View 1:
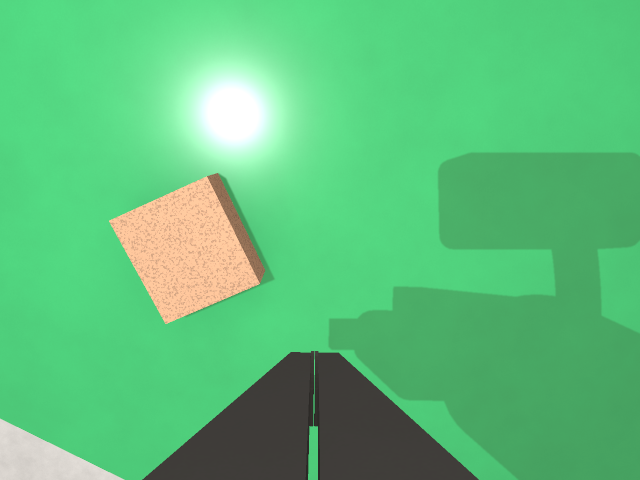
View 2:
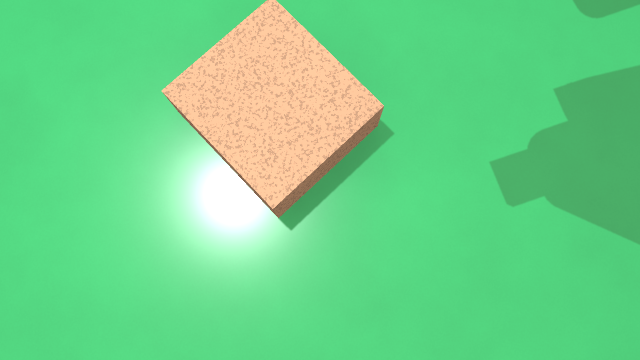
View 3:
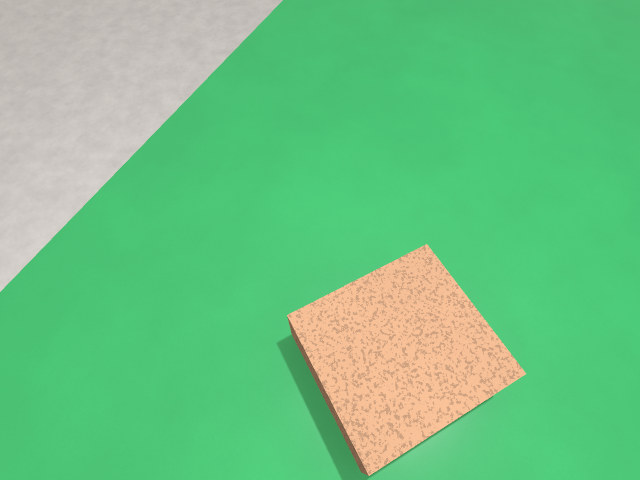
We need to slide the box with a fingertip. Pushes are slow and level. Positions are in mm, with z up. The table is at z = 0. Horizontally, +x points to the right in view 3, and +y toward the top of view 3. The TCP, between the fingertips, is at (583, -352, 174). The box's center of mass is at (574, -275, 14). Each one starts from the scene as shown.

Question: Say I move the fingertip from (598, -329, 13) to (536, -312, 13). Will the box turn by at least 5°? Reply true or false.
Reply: true

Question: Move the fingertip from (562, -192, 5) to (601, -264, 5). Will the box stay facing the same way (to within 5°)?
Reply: No.

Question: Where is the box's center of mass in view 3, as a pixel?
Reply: (396, 351)

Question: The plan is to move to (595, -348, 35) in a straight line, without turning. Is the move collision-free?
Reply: Yes.

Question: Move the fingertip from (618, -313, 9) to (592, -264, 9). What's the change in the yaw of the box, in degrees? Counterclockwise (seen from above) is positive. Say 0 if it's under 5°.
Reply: 40
